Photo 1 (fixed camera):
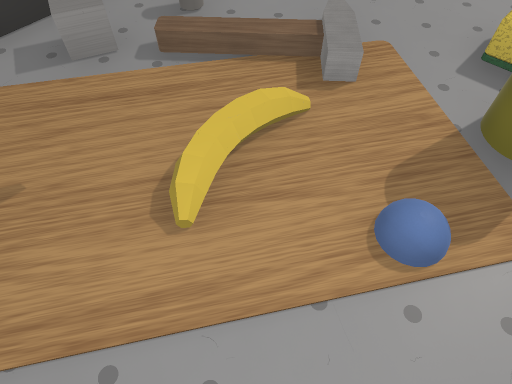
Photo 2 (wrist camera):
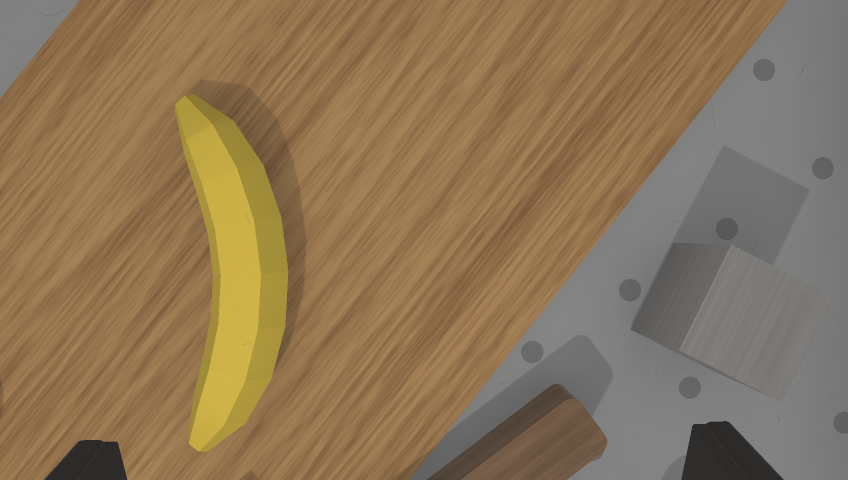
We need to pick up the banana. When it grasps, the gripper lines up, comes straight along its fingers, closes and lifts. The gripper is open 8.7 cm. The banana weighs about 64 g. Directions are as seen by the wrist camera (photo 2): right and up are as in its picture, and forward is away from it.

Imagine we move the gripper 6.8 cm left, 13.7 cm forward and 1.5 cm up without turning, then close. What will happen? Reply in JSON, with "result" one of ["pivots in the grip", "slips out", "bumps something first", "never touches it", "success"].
{"result": "success"}

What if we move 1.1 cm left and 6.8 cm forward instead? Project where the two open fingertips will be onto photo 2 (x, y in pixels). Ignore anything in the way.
(223, 377) and (531, 369)

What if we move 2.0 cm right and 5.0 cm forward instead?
(321, 395) and (668, 385)

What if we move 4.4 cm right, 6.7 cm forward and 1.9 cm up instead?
(418, 310) and (724, 303)

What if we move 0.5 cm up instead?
(131, 455) and (681, 438)

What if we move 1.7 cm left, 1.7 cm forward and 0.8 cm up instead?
(89, 405) and (553, 392)

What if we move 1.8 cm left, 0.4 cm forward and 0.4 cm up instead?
(35, 448) and (563, 432)
